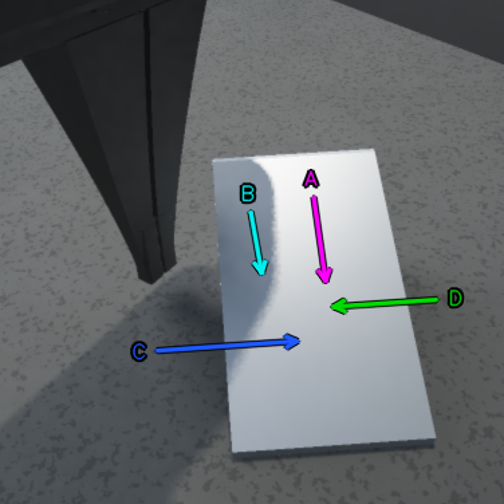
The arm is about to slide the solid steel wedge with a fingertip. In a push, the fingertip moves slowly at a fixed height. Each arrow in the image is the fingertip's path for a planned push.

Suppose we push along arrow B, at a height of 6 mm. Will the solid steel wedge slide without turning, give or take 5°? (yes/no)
no
